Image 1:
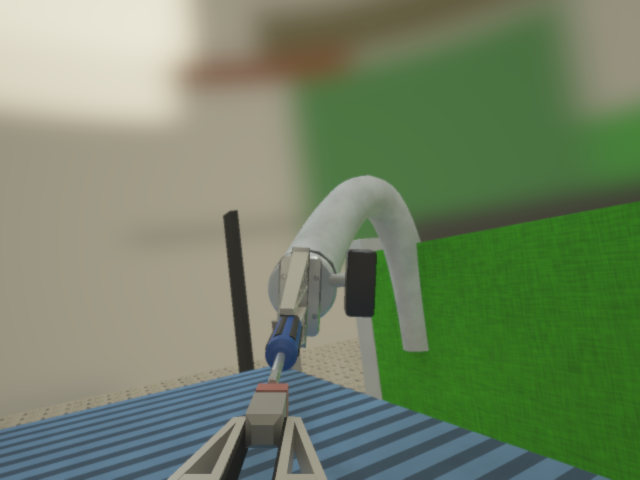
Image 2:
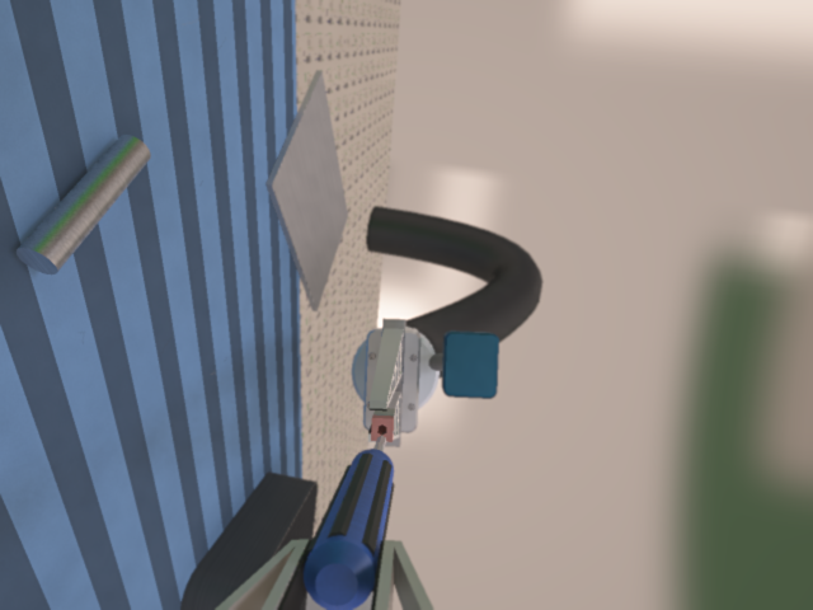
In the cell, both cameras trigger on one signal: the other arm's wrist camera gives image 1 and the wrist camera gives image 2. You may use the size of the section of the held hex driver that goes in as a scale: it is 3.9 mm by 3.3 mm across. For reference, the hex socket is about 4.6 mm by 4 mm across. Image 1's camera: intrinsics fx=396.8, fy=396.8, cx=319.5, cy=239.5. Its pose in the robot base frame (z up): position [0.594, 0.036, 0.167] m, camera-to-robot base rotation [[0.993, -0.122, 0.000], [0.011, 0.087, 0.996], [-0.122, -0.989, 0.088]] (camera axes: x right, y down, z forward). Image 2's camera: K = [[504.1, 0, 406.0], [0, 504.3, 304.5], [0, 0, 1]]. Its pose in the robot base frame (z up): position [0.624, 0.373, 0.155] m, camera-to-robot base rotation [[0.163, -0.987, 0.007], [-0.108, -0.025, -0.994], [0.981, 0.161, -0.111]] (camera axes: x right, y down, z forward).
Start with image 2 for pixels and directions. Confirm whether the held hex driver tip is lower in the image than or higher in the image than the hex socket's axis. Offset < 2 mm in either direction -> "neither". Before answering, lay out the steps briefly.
Tip at [381, 440], hex socket at [382, 430]
Gap along the axis ≈ 10.2 mm
Pushed straight in, it lands at [383, 433]
Its miss has a component of 3.6 px down in the image
Scale that way ≈ 2.43 px/mm
Offset = 3.6 / 2.43 = 1.5 mm
Answer: neither
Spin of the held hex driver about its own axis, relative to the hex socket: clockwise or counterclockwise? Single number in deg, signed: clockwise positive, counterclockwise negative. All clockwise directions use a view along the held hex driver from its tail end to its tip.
-2
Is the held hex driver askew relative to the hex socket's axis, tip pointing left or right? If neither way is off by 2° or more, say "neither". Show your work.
Tip at [381, 440]
50 mm back along its center line: [367, 486]
If it were straight, that would be at [369, 483]
The difference has a component of 2.6 px left
At about 3.4 px/mm, that's 2.6 / 3.4 = 0.8 mm
Its tail end leans asin(0.8 / 50) = 1° that way, so its tip points right
Answer: neither
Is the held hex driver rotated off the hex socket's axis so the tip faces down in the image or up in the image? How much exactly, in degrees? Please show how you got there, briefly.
Tip at [381, 440]
50 mm back along its center line: [367, 486]
If it were straight, that would be at [369, 483]
The difference has a component of 2.8 px down in the image
At about 3.42 px/mm, that's 2.8 / 3.42 = 0.8 mm
Its tail end leans asin(0.8 / 50) = 1° that way, so its tip points up in the image
Answer: Up, 1°
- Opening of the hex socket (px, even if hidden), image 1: [273, 397]
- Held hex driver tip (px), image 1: [272, 383]
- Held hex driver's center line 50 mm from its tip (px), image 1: [283, 346]
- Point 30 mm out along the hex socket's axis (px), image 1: [282, 367]
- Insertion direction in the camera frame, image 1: [0.00, 0.00, -1.00]
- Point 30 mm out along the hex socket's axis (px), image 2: [376, 450]
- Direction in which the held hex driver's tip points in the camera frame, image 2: [0.04, -0.01, 1.00]
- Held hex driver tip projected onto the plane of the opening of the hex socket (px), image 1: [268, 395]
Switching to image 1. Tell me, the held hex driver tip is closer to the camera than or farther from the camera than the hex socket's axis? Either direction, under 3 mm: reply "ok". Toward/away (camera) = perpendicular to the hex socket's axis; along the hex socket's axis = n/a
ok
